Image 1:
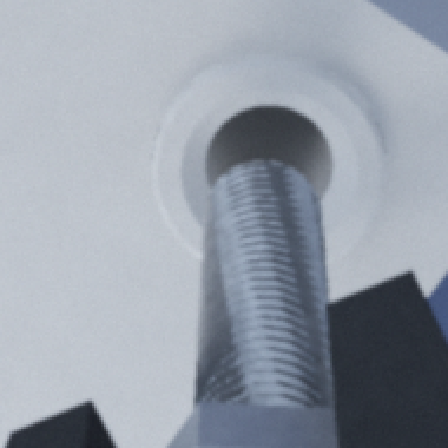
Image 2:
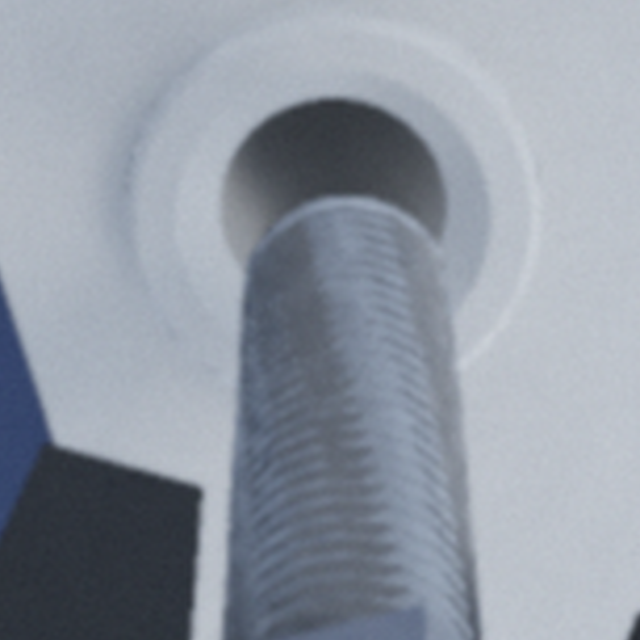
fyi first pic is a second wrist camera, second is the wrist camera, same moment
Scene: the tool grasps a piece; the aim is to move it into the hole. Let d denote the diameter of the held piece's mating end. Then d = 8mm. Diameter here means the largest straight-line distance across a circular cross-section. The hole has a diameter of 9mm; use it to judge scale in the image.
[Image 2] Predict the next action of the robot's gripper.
It's lined up and straight, so push it straight in.
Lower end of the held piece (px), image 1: [263, 214]
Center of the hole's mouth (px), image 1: [269, 174]
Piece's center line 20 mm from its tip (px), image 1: [264, 340]
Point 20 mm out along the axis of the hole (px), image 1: [272, 287]
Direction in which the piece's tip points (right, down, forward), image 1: [-0.01, -0.41, 0.91]
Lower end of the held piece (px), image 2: [346, 292]
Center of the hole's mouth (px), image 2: [333, 221]
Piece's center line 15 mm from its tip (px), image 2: [348, 454]
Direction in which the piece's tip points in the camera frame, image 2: [-0.02, -0.41, 0.91]
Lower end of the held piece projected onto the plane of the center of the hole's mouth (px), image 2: [345, 225]
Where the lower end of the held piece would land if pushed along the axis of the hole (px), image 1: [262, 176]
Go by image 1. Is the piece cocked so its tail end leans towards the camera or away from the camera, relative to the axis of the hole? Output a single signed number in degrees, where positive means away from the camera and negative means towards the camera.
0
